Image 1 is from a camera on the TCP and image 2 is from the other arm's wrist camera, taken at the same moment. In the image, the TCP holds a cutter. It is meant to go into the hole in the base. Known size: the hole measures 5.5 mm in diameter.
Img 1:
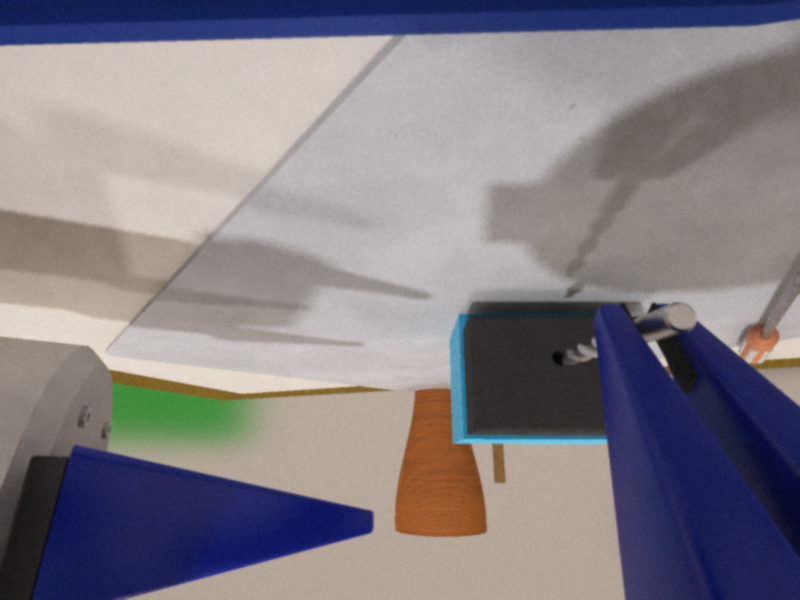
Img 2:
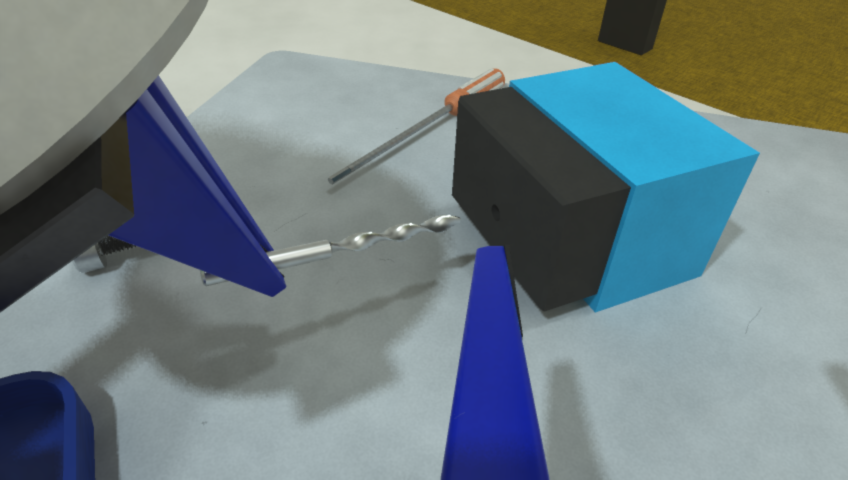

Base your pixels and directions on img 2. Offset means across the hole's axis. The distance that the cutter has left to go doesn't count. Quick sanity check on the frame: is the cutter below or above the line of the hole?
Above

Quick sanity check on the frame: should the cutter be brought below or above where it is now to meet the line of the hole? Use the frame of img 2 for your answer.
Below

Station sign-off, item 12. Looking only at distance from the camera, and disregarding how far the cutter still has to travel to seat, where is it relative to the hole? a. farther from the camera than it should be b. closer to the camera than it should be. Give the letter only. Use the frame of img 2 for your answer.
b

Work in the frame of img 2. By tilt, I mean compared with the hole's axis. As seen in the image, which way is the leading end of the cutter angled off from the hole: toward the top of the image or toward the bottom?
bottom

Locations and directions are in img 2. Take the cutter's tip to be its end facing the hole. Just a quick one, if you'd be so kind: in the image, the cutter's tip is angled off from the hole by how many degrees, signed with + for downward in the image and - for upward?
+2°

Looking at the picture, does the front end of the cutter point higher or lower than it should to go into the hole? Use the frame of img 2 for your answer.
lower

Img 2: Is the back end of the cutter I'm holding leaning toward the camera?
Yes.
